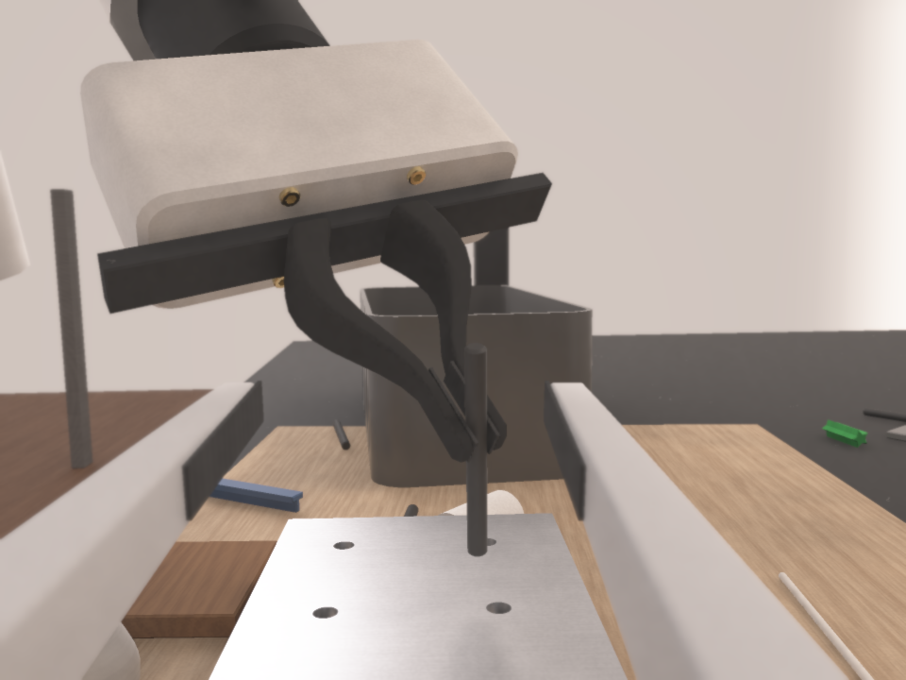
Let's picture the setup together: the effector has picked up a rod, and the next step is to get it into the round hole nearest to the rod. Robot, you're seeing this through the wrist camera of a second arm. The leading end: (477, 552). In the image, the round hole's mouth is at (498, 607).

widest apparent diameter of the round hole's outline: 26 px
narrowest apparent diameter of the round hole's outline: 12 px
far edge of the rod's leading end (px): (477, 547)
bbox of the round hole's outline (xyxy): [486, 602, 511, 613]
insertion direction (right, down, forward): [0.01, 0.99, 0.13]
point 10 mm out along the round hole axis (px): (498, 565)
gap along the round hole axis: 10.2 mm
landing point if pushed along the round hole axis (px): (477, 593)
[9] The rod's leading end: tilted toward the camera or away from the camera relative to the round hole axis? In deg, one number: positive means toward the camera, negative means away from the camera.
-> -18
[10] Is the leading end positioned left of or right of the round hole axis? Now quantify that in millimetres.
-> left, 4.8 mm
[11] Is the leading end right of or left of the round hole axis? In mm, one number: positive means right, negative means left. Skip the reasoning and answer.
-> -4.8
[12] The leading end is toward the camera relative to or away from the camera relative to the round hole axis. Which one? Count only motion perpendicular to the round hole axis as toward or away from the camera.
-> away
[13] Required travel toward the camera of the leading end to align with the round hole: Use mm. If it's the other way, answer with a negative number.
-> 7.2
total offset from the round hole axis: 8.6 mm
